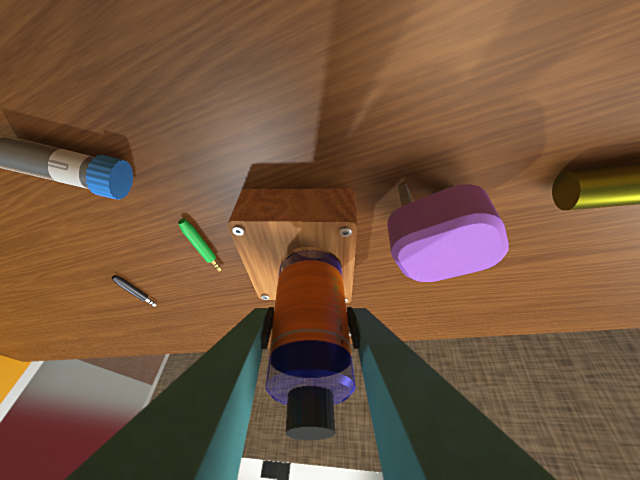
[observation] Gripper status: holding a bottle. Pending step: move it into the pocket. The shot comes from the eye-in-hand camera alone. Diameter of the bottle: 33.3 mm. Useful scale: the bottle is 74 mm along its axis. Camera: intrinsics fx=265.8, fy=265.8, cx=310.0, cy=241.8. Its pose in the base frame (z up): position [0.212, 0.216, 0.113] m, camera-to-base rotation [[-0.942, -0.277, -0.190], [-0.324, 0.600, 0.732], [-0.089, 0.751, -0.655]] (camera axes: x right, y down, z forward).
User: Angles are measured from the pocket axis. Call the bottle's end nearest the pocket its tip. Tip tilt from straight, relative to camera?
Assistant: 7.8° away from the camera.
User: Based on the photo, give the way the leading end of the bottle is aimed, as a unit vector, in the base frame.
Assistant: [0.04, 0.15, -0.99]
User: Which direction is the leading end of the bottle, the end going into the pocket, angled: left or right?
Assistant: left
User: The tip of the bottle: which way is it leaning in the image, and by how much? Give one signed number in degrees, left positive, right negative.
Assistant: 4.6°
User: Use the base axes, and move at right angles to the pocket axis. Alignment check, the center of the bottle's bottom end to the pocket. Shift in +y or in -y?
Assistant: +y
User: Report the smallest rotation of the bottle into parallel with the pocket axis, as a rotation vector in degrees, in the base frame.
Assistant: [-9, 2, 0]
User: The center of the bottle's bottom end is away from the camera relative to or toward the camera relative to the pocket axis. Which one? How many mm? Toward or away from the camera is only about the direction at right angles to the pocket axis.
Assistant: toward, 4.7 mm
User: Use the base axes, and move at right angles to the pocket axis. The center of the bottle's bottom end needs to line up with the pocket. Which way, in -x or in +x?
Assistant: -x
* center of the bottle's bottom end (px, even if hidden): (310, 269)
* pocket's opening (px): (311, 266)
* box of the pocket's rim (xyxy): [281, 247, 341, 283]
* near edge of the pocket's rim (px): (313, 247)
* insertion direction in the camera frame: [0.09, -0.75, 0.65]
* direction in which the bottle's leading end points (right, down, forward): [0.00, -0.66, 0.75]
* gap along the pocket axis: 5.6 mm
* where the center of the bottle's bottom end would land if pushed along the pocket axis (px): (311, 261)
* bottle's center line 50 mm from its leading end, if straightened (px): (299, 368)
